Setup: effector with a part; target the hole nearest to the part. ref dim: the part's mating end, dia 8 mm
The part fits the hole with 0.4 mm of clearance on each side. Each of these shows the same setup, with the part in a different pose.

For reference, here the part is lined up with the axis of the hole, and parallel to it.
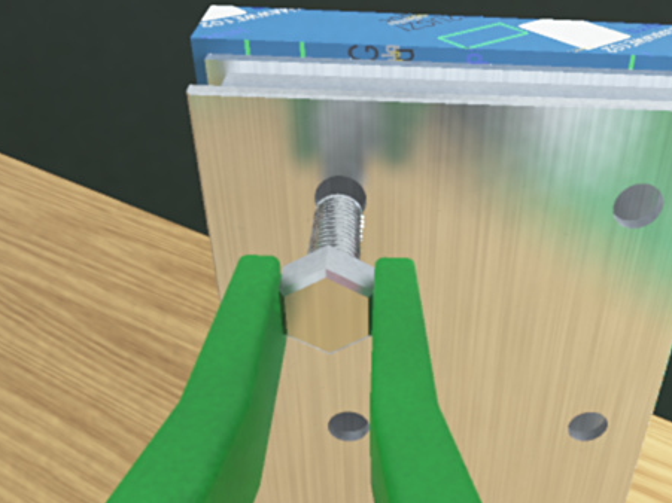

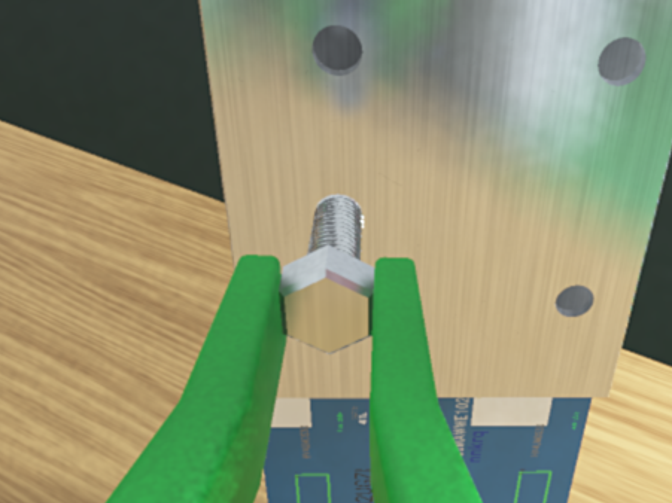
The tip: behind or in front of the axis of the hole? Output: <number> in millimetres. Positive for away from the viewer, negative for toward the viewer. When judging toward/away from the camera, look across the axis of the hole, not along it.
18
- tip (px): (338, 215)
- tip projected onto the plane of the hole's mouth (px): (344, 146)
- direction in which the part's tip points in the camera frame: [-0.06, -0.62, 0.78]
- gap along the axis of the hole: 26 mm
